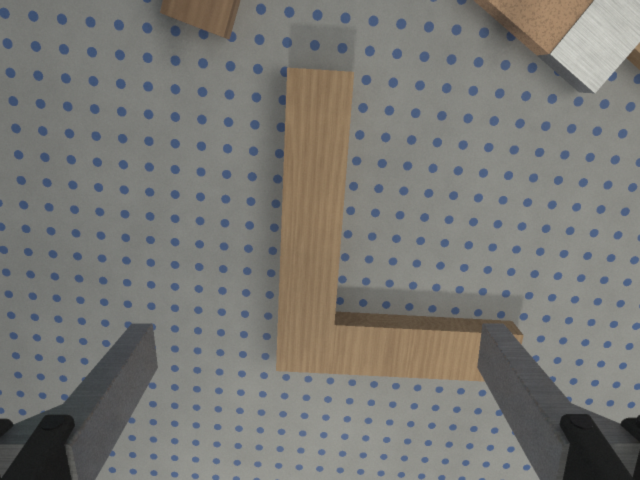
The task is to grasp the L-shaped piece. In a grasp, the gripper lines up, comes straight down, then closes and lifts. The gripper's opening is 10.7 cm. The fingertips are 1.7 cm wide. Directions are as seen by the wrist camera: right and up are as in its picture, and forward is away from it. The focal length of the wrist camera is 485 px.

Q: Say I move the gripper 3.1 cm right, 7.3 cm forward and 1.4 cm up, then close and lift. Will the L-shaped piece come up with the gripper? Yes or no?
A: Yes

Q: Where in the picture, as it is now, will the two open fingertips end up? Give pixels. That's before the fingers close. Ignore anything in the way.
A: [271, 284] and [494, 284]

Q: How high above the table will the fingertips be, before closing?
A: 0.9 cm

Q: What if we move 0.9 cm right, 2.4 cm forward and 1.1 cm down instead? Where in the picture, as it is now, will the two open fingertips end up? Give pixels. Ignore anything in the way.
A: [199, 361] and [481, 361]

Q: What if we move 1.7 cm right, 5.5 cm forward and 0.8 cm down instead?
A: [236, 336] and [477, 336]
